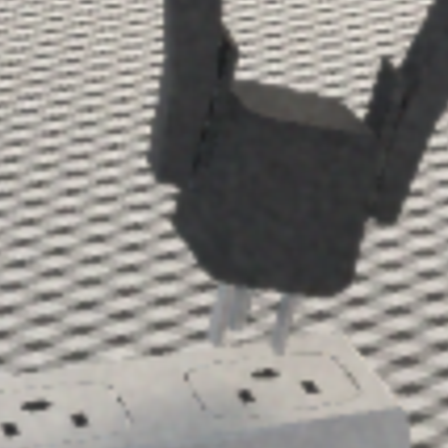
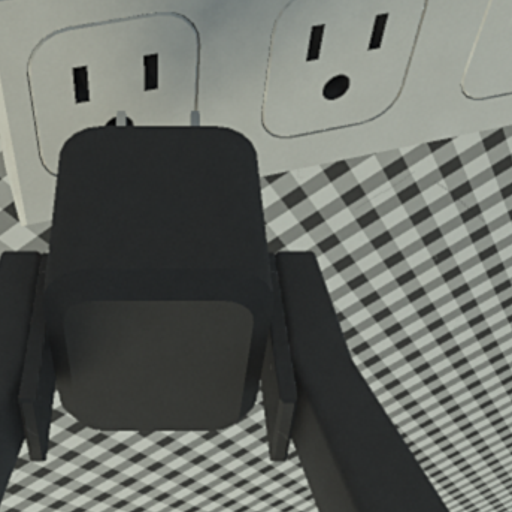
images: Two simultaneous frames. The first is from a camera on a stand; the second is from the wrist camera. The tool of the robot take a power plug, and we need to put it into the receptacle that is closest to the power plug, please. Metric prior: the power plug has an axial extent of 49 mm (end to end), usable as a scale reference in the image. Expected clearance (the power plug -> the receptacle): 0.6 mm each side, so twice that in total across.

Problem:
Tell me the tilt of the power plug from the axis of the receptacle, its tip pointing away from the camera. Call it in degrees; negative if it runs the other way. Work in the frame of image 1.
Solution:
-3

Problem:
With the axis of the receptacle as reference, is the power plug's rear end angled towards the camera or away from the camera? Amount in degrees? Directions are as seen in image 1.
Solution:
away, 3°

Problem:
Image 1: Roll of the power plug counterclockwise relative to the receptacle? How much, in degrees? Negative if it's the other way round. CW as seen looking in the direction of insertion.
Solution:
0

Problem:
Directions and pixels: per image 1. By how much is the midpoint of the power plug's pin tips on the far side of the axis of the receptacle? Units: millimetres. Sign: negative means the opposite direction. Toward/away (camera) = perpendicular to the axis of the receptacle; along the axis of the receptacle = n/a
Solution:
+3.3
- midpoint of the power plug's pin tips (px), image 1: [239, 338]
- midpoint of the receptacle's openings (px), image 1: [272, 383]
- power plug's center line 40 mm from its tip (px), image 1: [286, 149]
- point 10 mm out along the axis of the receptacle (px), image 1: [269, 336]
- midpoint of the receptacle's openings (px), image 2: [117, 102]
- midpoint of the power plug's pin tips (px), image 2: [158, 147]
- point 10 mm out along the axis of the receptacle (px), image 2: [132, 137]
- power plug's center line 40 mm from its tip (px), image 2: [158, 322]
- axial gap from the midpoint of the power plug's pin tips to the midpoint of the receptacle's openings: 8.8 mm
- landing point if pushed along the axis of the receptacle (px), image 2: [144, 117]
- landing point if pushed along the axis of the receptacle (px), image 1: [241, 380]

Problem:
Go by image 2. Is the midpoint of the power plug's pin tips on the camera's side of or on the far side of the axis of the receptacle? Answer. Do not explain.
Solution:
far side

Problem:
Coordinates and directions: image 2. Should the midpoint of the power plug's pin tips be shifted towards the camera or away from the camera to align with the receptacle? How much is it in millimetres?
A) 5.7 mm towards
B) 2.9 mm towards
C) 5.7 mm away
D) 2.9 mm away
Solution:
A

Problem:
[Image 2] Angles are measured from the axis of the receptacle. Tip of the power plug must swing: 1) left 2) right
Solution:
1

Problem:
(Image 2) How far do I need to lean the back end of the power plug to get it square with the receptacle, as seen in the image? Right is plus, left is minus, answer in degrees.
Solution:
16°
